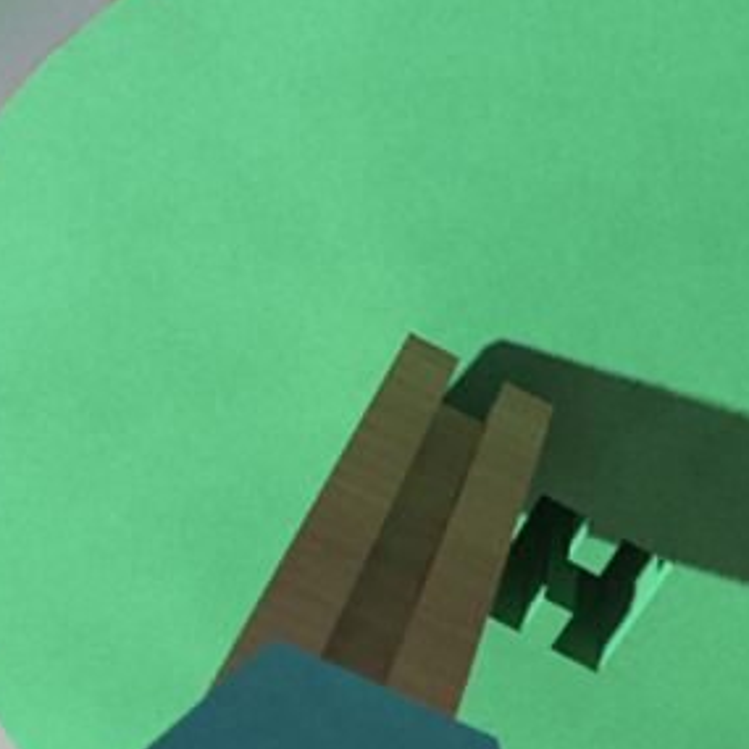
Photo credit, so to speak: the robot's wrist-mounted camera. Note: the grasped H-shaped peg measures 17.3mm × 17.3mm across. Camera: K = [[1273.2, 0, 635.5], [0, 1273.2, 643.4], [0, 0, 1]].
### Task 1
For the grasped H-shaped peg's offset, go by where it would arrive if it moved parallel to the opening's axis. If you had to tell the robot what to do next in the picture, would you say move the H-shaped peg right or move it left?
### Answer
I'd say move it right.
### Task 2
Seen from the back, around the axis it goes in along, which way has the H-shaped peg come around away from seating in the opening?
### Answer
Counterclockwise
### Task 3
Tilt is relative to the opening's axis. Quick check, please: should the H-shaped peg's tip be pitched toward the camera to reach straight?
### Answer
No
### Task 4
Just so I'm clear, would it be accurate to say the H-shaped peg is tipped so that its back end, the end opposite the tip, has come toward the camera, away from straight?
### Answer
No
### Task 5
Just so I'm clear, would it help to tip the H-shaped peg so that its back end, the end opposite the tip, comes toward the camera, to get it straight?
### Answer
Yes
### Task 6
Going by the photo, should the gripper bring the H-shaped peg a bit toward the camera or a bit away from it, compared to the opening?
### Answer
A bit away from the camera, 18 mm.
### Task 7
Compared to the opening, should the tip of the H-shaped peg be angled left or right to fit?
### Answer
Left.
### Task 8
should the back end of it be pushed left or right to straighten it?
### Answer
right
